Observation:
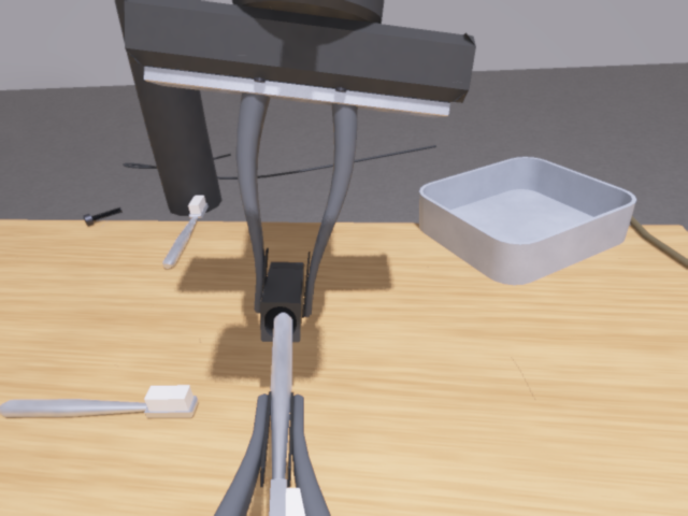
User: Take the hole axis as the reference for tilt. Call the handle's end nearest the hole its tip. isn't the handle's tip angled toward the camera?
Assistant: yes

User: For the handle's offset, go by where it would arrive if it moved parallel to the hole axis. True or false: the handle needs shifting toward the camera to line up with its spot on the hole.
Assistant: False

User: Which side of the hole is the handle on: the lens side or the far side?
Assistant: the lens side

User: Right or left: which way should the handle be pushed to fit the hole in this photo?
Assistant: It should be pushed to the left.

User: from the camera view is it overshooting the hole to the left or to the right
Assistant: to the right

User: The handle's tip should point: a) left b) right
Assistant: b

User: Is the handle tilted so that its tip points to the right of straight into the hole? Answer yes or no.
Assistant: no
